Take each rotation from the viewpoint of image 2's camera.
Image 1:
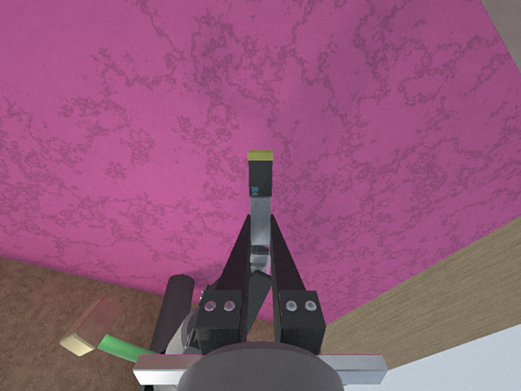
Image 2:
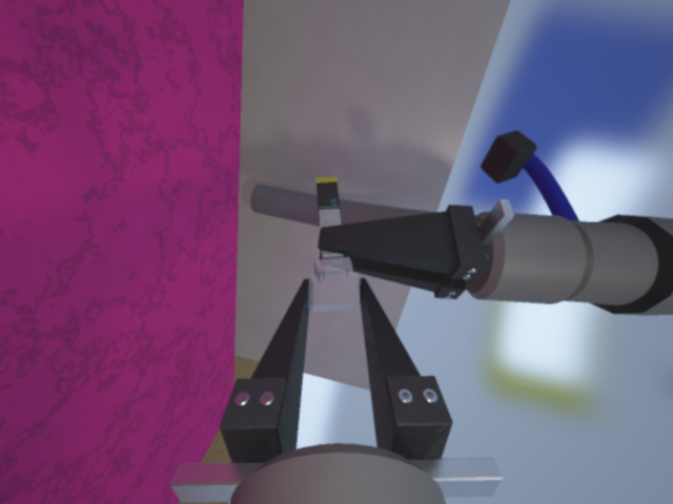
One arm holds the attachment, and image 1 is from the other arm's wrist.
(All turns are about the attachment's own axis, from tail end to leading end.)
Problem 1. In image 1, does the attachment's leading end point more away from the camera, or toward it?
Toward
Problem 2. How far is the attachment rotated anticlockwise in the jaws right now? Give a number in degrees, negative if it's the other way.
9
